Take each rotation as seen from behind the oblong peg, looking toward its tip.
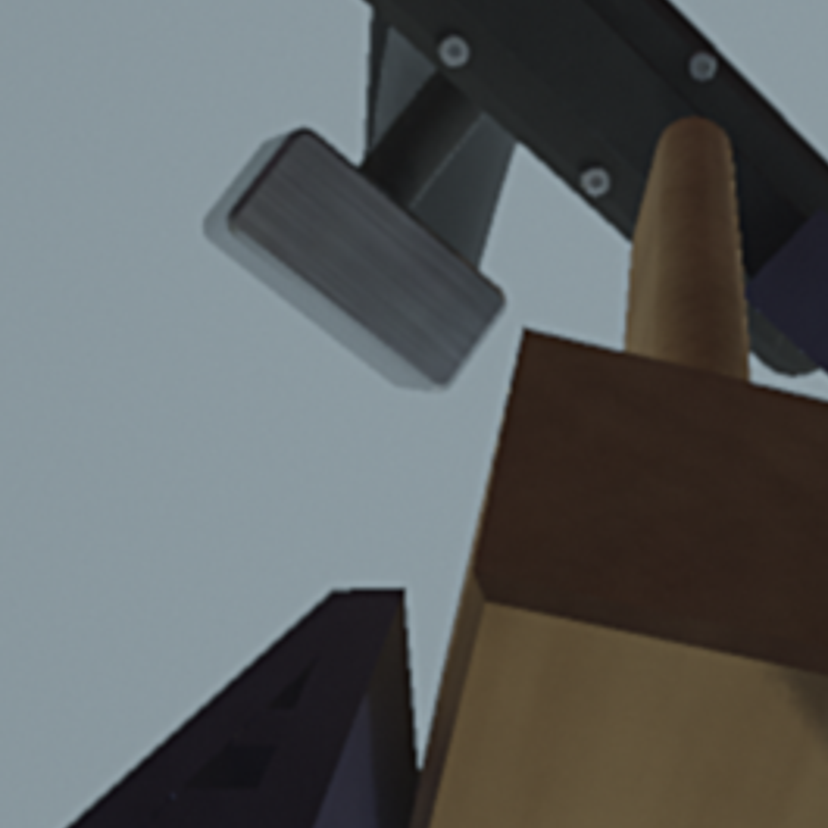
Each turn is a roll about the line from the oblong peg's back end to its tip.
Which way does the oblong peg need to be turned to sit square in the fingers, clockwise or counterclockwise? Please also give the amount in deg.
Counterclockwise, 15°
